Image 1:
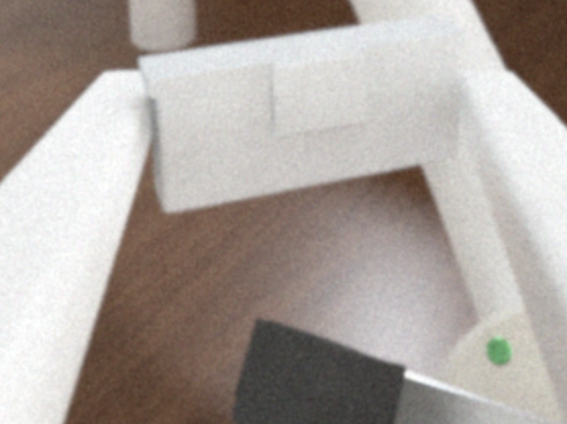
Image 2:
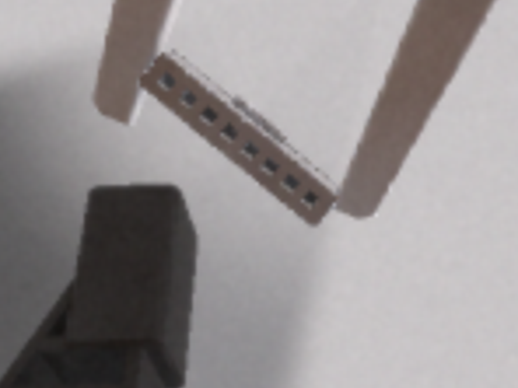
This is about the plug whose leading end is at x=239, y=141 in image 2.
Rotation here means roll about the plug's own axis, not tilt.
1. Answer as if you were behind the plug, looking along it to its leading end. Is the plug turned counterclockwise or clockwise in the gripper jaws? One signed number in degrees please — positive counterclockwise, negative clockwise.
+18
